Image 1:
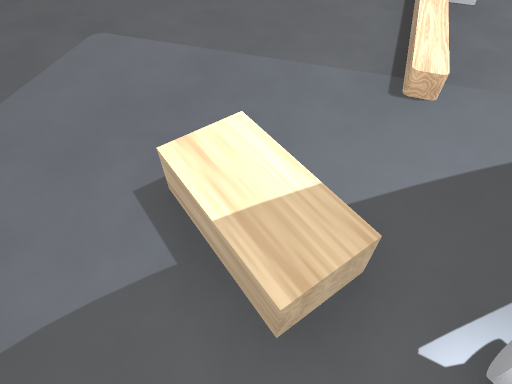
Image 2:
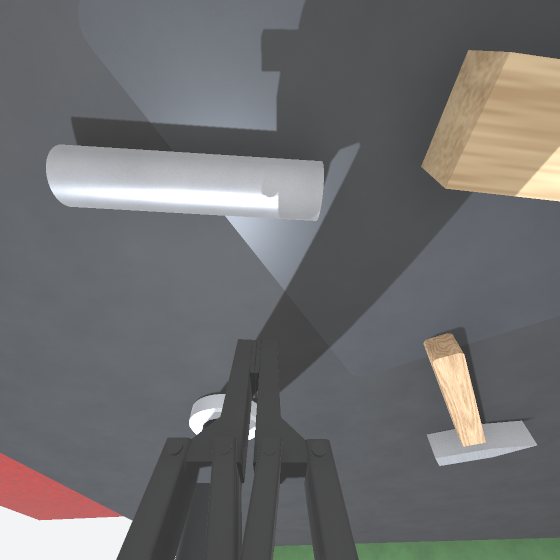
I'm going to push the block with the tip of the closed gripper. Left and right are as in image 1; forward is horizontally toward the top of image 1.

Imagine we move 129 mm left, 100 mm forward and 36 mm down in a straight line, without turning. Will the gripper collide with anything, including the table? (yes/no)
no
